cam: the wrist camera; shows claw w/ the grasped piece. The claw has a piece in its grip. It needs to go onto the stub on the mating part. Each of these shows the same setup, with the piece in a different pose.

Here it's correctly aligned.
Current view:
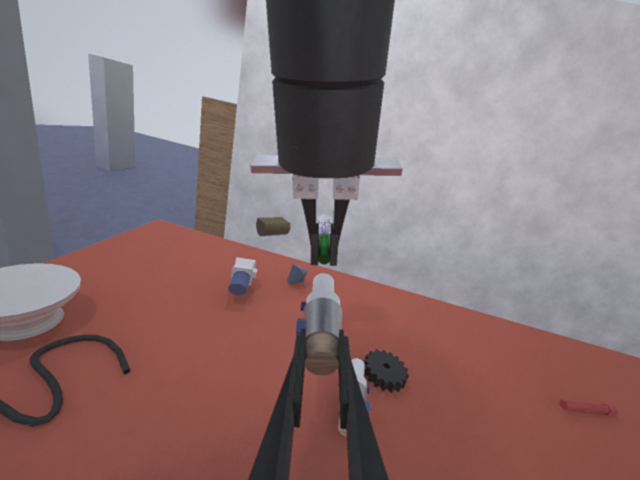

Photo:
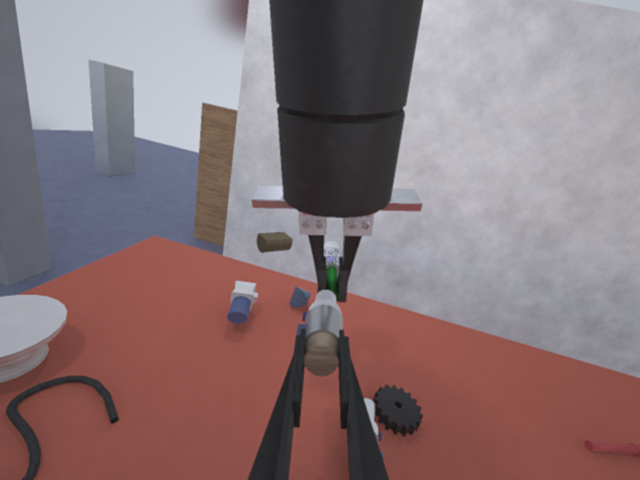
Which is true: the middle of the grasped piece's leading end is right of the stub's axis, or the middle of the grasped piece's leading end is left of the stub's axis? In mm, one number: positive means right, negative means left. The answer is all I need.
-4.6
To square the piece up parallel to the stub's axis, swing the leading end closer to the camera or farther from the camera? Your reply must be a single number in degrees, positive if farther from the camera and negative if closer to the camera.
-13

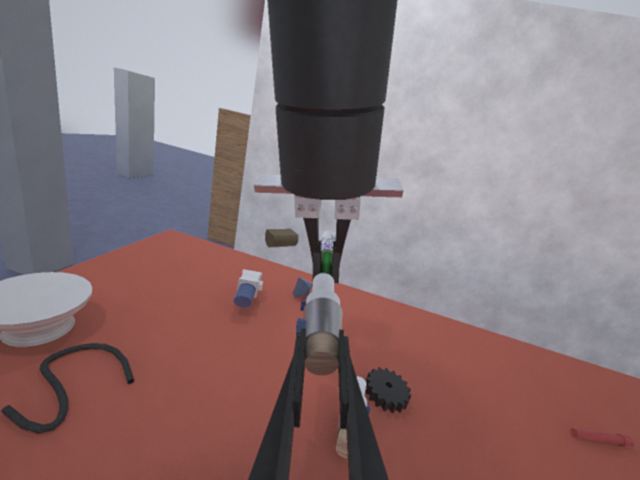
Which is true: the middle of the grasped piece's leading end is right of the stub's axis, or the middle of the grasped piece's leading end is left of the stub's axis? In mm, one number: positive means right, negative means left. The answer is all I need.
-1.1
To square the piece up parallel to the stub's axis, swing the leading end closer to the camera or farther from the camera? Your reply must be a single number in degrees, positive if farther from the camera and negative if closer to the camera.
1

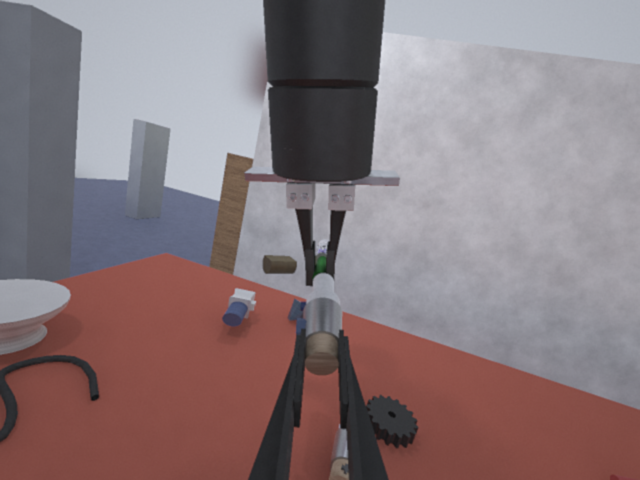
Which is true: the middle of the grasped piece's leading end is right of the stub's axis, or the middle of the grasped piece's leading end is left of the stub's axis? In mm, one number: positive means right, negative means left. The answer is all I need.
3.7
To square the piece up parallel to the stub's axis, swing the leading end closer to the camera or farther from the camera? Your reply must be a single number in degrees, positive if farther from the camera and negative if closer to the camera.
10

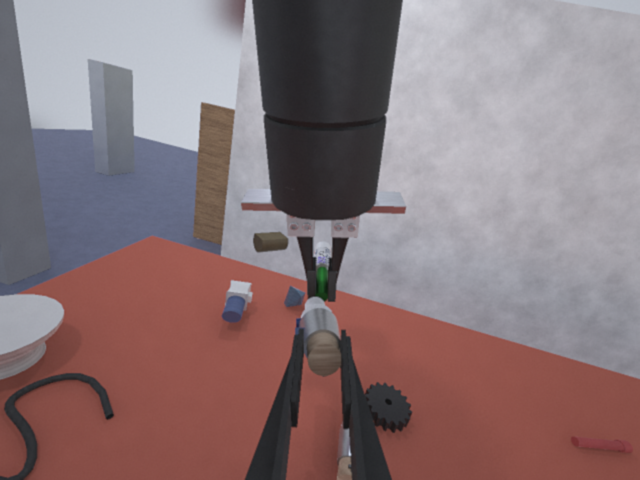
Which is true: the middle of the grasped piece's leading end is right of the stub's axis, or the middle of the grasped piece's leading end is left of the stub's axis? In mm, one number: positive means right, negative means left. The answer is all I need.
-4.4
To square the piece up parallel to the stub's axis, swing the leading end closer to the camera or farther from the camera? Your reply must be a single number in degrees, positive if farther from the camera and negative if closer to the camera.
-18

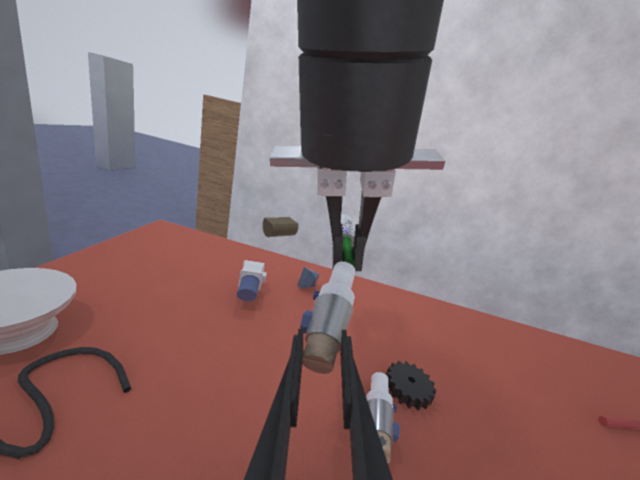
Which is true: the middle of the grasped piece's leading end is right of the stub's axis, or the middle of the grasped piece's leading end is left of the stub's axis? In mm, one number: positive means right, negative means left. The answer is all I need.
-3.2
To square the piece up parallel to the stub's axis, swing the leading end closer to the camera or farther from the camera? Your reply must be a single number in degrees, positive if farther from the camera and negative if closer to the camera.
10

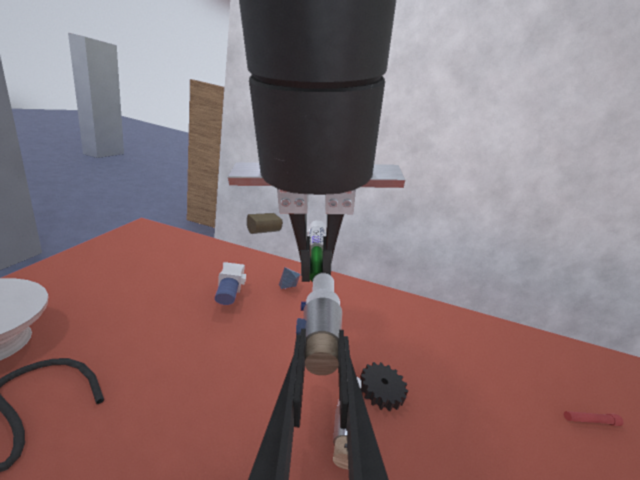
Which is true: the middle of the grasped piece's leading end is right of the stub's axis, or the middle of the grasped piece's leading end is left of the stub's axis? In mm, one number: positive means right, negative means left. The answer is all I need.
5.3
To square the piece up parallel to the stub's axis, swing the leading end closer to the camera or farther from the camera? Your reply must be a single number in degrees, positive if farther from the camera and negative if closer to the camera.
-3

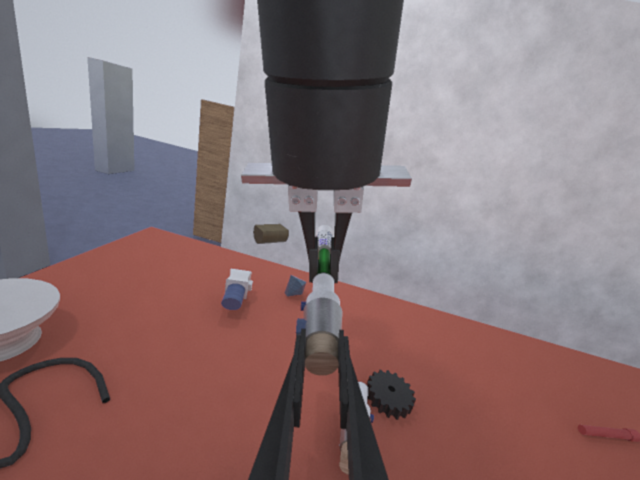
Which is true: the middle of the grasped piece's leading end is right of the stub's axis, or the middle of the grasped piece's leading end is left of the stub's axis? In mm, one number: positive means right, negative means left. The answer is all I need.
0.0
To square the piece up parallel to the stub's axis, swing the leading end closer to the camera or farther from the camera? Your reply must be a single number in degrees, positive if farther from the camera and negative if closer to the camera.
0
